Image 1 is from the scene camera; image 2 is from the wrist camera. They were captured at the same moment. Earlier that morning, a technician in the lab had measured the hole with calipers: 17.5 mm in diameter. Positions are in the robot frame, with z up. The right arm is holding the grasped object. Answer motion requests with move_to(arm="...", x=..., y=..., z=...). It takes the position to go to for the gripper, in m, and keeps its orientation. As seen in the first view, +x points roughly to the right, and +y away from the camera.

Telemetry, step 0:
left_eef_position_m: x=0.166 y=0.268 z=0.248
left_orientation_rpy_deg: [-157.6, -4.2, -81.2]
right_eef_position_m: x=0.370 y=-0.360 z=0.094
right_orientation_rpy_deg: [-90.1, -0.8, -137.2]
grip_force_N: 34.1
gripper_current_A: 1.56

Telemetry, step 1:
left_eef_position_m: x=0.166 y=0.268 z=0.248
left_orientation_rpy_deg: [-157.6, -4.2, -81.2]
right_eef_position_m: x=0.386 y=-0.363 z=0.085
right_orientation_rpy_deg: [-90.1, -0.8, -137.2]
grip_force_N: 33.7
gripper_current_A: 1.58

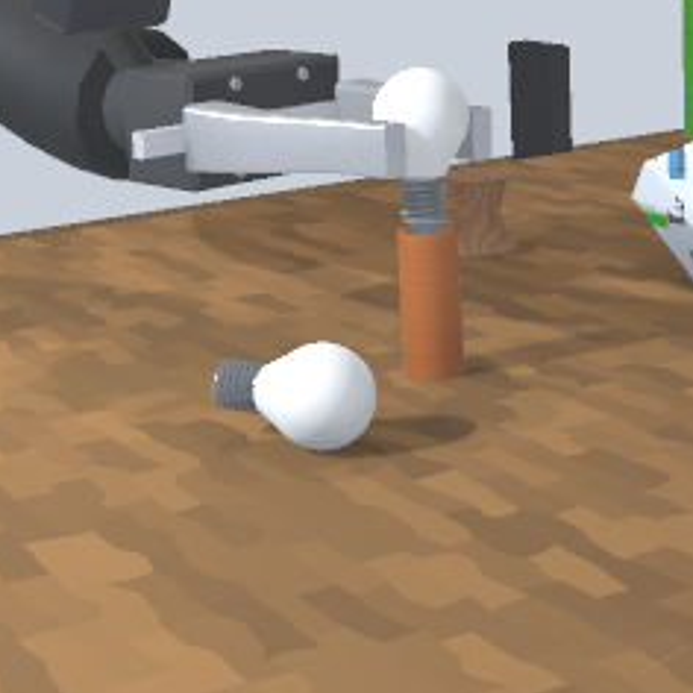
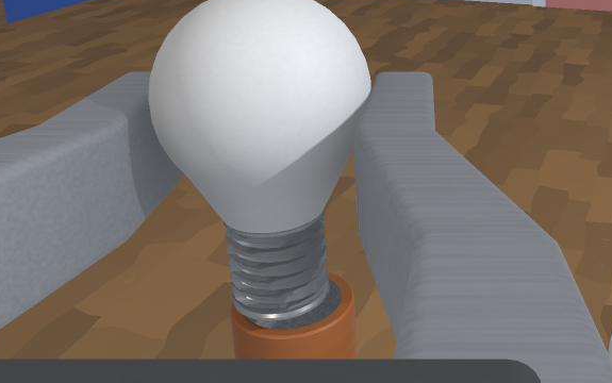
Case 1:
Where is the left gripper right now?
x=0.166 y=0.268 z=0.248

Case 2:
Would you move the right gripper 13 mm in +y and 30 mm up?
move_to(arm="right", x=0.386, y=-0.350, z=0.115)

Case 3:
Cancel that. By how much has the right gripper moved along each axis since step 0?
x=0.016 y=-0.003 z=-0.009
